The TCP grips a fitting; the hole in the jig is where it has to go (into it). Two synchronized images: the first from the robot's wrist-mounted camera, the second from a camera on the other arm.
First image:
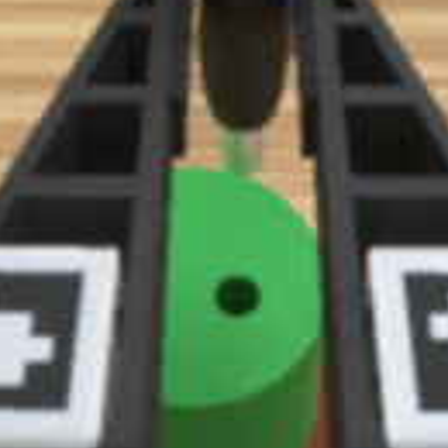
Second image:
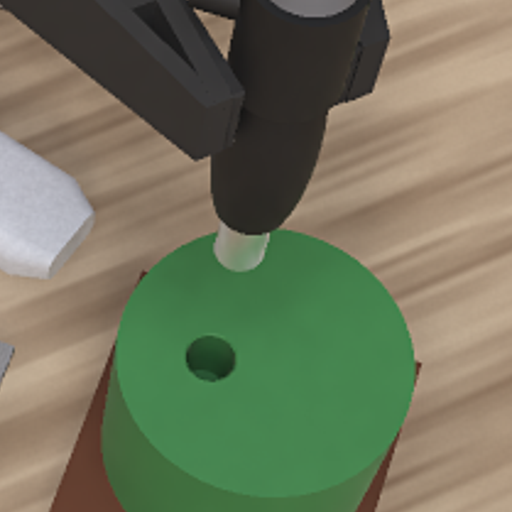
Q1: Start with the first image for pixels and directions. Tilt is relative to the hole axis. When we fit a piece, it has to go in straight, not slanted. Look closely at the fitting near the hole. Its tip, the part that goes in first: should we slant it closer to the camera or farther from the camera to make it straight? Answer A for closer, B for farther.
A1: A
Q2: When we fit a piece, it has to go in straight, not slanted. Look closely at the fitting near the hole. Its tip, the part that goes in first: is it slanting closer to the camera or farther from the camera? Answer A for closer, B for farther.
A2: B
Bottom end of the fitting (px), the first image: (243, 162)
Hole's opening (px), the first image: (237, 295)
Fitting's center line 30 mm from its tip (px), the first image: (243, 9)
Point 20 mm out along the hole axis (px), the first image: (240, 208)
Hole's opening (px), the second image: (211, 357)
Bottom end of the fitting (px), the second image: (238, 254)
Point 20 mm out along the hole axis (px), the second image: (229, 292)
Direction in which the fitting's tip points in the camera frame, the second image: [0.00, 0.43, 0.90]
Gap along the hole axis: 30 mm
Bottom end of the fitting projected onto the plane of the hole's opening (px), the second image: (209, 355)
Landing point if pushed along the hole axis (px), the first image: (237, 296)
